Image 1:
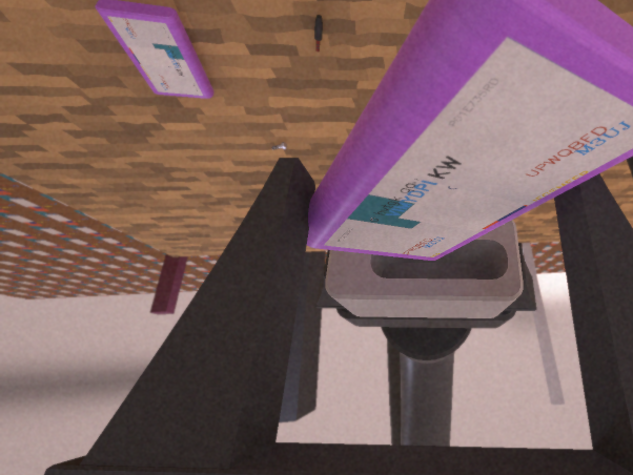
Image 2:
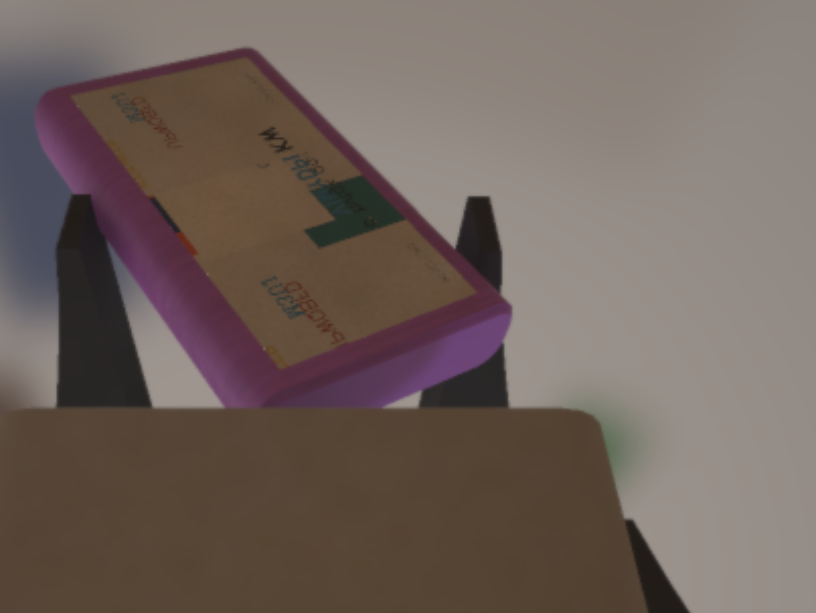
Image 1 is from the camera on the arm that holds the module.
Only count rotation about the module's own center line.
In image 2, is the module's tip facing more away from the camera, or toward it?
toward
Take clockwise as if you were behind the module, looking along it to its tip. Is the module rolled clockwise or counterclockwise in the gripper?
counterclockwise
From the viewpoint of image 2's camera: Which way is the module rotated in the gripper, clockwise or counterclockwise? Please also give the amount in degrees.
clockwise, 6 degrees
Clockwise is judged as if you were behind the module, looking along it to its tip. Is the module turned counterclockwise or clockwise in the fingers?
counterclockwise
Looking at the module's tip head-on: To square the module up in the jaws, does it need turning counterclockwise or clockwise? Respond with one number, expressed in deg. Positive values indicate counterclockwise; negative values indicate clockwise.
6
